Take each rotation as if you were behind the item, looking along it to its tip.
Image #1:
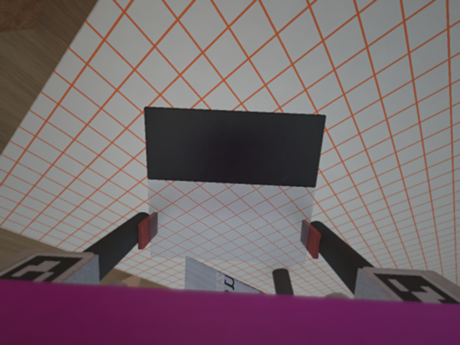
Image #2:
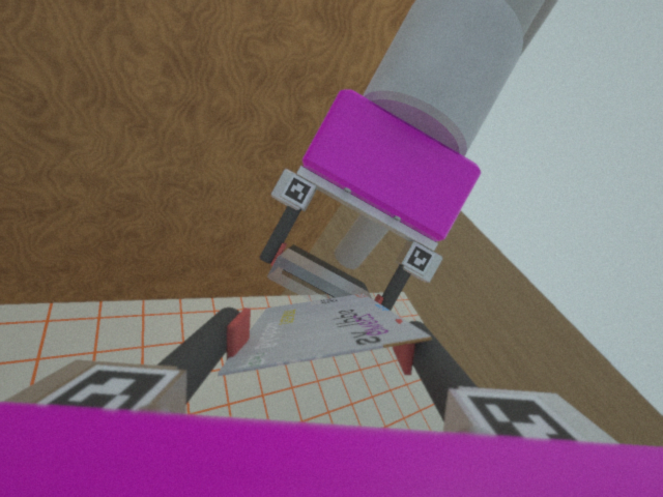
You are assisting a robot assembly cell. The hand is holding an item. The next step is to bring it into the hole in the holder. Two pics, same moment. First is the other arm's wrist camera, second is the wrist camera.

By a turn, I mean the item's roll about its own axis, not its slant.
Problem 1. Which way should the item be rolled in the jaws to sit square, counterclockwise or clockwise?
clockwise

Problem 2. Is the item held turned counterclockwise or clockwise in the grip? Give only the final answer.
counterclockwise
